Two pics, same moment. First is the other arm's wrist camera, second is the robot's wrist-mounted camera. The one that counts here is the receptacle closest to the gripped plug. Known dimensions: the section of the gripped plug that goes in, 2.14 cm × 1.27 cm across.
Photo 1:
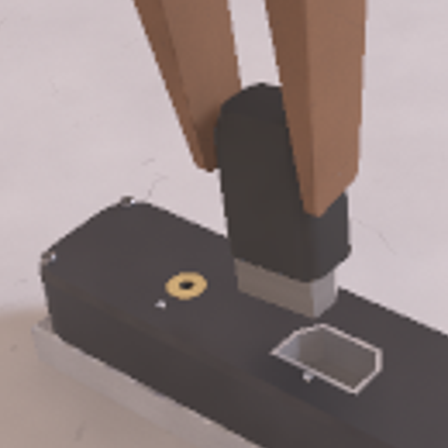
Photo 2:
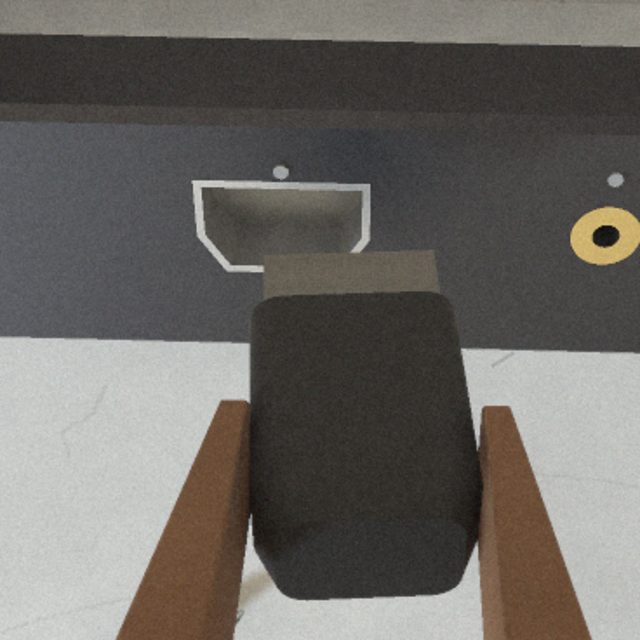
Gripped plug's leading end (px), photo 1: [294, 290]
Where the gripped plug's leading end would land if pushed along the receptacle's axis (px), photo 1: [296, 341]
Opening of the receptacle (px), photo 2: [283, 228]

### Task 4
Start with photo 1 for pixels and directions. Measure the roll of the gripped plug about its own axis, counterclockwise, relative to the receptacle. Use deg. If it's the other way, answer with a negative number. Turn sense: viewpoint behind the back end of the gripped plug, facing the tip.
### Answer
0
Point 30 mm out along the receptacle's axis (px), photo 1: [330, 247]
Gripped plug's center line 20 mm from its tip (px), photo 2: [357, 398]

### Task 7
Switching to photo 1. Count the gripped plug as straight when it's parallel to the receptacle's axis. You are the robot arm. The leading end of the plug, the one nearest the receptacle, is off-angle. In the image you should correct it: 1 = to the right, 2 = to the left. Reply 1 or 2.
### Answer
2
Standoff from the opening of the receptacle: 14.8 mm
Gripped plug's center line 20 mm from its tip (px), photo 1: [285, 212]
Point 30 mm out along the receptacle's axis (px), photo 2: [266, 373]
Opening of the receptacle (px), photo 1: [332, 354]

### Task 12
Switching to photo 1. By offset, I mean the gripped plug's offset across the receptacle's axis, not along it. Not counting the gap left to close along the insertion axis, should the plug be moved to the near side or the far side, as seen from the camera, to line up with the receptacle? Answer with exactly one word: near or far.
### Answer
near

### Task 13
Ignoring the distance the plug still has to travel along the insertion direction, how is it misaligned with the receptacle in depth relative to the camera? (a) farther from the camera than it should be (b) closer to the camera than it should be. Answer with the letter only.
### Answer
a
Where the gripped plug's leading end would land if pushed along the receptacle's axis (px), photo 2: [352, 223]
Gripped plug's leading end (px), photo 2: [348, 290]

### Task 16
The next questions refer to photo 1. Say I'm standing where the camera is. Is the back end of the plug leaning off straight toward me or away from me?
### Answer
Away

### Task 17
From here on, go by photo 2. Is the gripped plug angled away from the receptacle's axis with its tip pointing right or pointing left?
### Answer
Left

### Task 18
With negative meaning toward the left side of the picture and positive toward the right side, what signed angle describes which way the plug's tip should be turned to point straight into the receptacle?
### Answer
+5°

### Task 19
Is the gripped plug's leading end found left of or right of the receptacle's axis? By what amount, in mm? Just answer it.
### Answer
9.4 mm right

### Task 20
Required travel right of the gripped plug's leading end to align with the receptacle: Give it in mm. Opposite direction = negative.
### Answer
-9.4
